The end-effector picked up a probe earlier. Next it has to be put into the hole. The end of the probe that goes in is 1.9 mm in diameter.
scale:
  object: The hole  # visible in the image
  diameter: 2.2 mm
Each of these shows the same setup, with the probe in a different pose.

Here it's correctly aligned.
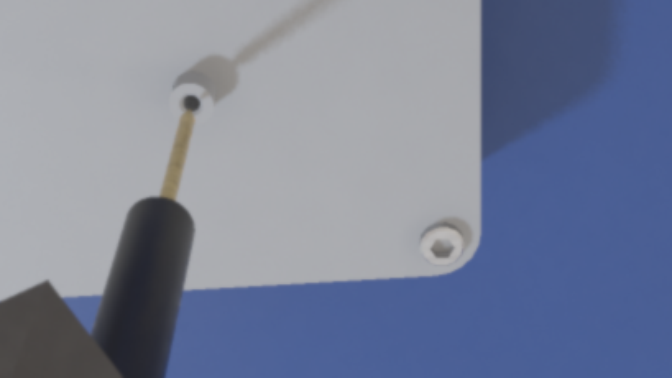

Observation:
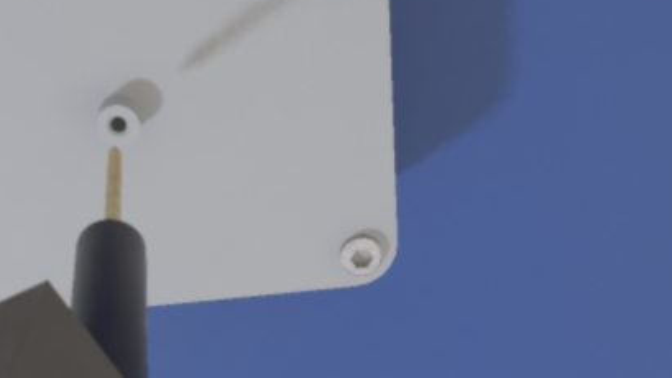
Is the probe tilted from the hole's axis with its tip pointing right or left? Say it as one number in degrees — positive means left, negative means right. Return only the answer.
2

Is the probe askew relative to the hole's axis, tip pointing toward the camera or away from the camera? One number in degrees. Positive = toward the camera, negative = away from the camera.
-2

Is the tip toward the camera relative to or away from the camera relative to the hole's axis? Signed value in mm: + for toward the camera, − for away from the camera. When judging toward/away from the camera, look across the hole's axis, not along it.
0

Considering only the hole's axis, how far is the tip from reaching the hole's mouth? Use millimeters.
7 mm
